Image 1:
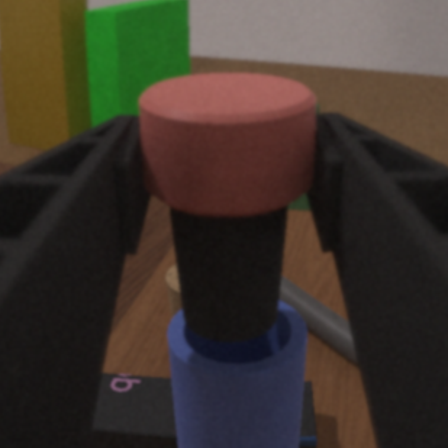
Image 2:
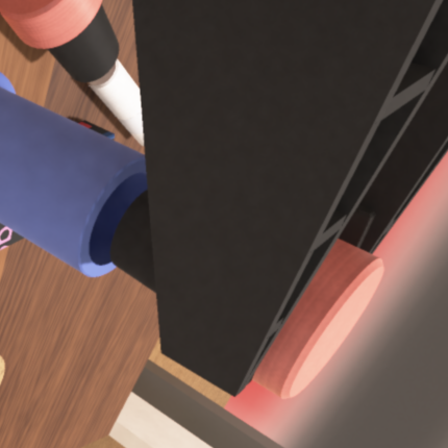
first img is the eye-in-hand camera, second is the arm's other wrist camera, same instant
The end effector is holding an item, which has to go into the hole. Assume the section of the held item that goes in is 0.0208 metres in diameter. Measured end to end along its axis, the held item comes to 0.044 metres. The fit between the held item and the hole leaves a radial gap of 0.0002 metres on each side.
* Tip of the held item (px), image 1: (230, 313)
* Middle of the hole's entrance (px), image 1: (237, 329)
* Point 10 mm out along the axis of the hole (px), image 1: (237, 287)
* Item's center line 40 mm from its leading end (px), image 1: (227, 115)
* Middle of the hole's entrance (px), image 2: (121, 220)
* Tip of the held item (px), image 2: (138, 227)
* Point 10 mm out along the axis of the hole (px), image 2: (160, 241)
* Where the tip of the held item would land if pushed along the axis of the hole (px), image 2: (125, 220)
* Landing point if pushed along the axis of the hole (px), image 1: (230, 327)
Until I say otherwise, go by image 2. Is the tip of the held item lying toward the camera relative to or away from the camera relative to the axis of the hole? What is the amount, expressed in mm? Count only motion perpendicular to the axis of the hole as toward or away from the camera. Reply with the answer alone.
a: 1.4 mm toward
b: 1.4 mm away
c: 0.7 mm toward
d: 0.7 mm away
b
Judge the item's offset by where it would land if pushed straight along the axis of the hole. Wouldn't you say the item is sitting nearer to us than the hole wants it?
No
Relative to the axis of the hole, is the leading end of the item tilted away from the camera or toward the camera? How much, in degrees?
0.0 degrees
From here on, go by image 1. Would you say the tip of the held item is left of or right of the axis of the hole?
Left
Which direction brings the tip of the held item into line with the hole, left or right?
Right
